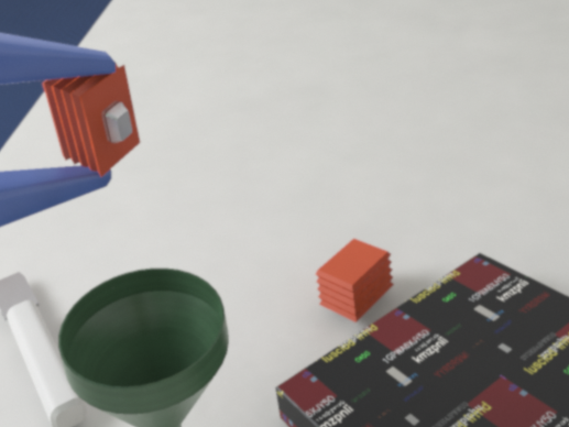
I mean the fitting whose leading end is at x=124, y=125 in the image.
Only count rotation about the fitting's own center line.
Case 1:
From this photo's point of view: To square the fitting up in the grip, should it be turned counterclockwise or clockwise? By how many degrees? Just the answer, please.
clockwise, 18°
